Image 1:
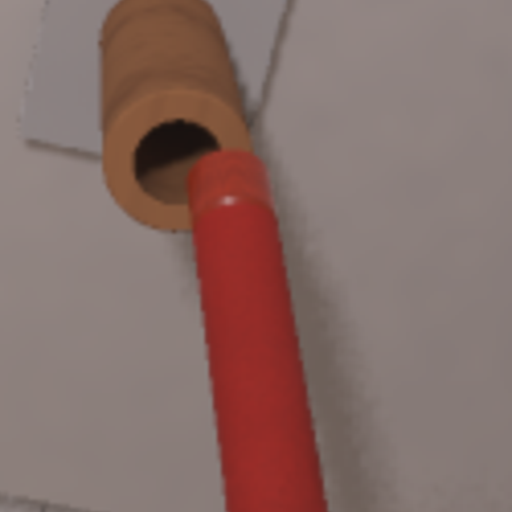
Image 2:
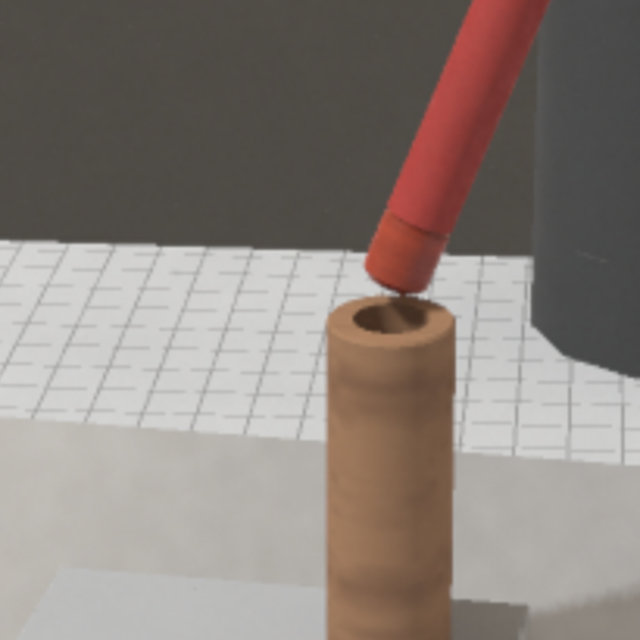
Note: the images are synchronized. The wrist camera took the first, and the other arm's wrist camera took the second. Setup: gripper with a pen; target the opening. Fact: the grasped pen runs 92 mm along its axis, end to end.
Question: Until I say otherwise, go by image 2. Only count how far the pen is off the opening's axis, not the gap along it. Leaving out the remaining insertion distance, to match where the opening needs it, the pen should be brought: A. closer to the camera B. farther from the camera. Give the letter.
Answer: A
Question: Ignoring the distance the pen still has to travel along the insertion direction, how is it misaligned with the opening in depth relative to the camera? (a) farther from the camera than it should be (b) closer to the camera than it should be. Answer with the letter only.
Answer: a
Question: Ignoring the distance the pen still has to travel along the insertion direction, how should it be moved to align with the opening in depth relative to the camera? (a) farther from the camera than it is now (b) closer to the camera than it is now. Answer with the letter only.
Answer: b
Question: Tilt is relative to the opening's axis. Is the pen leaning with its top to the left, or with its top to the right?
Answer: Top to the right
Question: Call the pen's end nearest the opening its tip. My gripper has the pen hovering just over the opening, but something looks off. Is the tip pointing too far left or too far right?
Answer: Too far left.
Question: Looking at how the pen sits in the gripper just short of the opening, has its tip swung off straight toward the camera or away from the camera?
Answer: Its tip has swung 4° toward the camera.
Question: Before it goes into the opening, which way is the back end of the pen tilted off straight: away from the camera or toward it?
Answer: The back end is tilted 4° away from the camera.
